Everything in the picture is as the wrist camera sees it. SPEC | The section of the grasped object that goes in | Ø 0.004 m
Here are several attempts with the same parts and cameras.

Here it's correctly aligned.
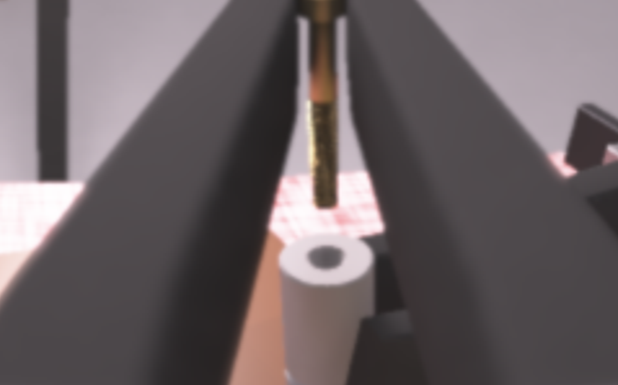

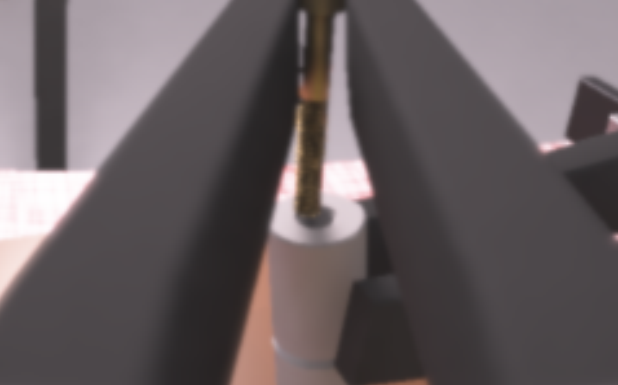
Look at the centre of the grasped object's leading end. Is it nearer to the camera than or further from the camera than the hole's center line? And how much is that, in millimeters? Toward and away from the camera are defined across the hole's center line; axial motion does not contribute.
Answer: Further, 0.3 mm
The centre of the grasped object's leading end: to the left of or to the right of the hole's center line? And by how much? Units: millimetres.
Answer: Left, 1.2 mm
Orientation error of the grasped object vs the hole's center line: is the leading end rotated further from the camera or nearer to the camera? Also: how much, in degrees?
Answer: Nearer, 6 degrees
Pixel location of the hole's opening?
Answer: x=315, y=216

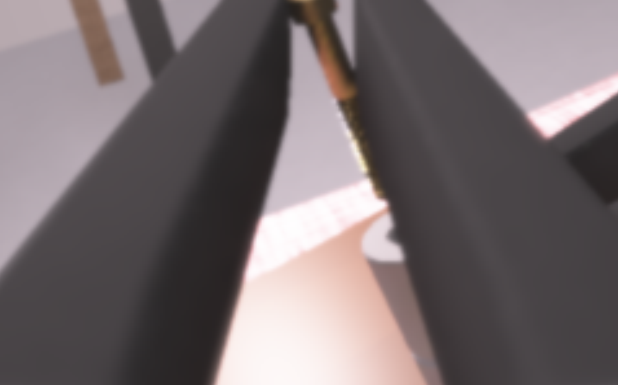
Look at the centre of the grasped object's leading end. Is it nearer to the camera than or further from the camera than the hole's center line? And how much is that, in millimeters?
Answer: Nearer, 1.2 mm
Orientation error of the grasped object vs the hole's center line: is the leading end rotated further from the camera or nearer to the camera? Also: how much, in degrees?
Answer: 0 degrees
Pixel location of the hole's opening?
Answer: x=405, y=231

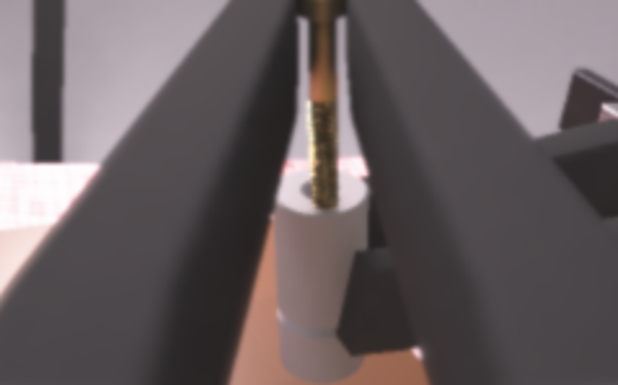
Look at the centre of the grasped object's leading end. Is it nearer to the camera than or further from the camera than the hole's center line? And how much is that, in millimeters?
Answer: Nearer, 4.1 mm
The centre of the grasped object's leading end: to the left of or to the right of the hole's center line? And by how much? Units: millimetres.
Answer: Right, 0.7 mm
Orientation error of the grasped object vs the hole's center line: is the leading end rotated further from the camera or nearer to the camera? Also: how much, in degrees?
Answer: 0 degrees
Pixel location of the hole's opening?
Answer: x=320, y=189

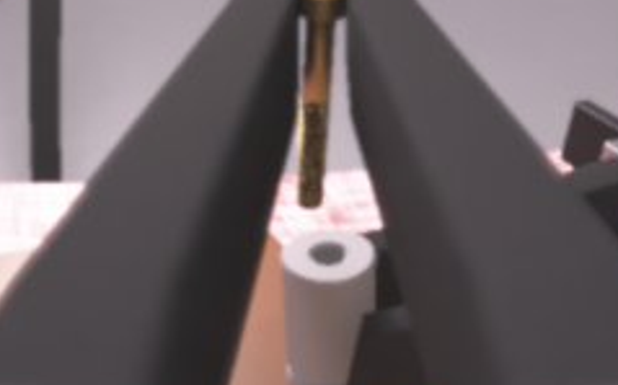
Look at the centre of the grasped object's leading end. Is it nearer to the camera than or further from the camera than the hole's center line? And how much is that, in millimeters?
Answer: Nearer, 0.2 mm
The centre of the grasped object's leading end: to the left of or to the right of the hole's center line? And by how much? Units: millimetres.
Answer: Left, 2.5 mm
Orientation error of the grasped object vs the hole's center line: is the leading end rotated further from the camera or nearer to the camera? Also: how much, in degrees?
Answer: 0 degrees
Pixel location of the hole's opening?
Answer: x=328, y=253

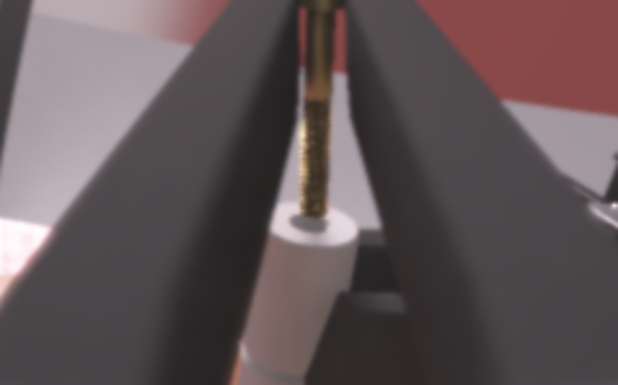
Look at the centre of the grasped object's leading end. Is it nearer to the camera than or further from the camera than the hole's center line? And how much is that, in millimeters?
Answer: Nearer, 1.3 mm
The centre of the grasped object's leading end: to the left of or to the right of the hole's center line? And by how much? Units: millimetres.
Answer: Right, 0.2 mm
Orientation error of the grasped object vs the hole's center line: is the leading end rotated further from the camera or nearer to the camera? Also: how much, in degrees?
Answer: 0 degrees
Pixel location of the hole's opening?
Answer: x=310, y=223

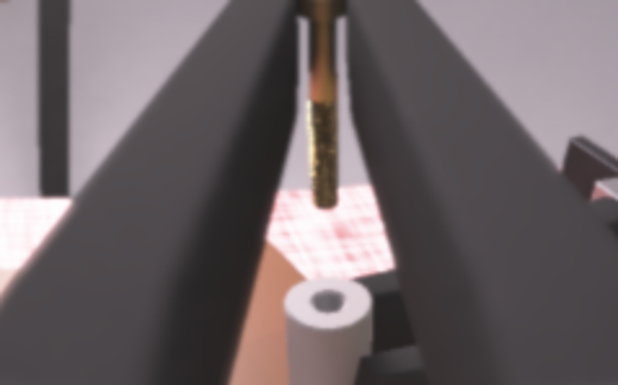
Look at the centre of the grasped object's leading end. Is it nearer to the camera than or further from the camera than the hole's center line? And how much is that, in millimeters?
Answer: Nearer, 4.6 mm
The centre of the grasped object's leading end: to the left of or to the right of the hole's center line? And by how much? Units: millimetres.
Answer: Left, 0.2 mm
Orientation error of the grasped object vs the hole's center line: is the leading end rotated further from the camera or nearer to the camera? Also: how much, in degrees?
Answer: 0 degrees
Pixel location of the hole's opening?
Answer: x=328, y=301

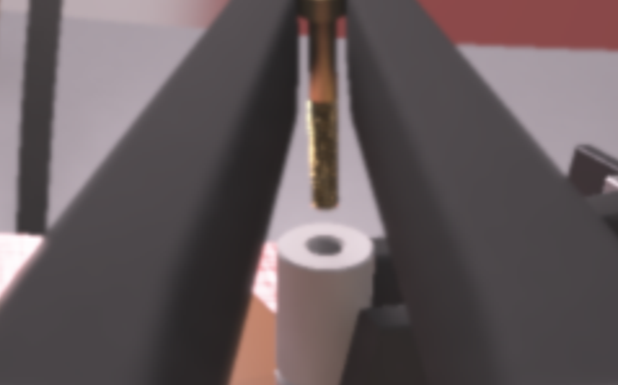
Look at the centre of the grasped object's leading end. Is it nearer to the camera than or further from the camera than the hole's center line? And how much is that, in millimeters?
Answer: Further, 1.9 mm
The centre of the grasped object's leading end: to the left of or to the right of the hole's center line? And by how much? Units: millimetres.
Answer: Left, 0.1 mm
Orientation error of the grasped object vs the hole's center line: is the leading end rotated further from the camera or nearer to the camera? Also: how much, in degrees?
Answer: Further, 6 degrees
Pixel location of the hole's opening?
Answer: x=325, y=245
